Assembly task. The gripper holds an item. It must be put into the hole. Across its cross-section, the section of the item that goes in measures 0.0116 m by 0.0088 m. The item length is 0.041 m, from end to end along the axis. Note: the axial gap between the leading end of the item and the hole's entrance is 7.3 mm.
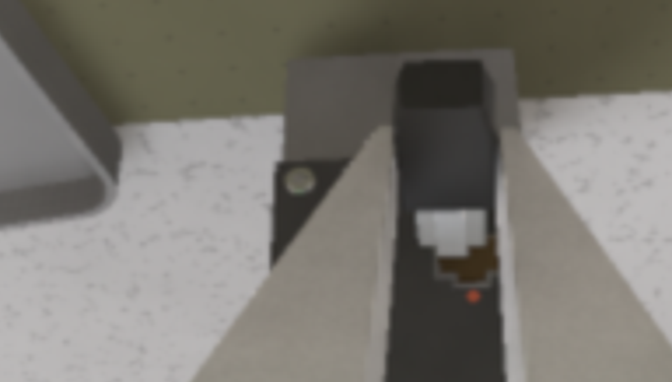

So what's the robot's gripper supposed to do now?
Roll the item 3 degrees counterclockwise, as seen from its rear end. Move the item 3.2 mm right and 1.2 mm closer to the camera. Then guide it straight in.

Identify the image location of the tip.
(452, 230)

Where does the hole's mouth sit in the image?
(470, 255)

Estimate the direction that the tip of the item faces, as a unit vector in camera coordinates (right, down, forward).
[0.04, 0.60, 0.80]

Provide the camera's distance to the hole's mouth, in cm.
19.9 cm

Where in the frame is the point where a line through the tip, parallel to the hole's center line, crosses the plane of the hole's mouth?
(453, 250)
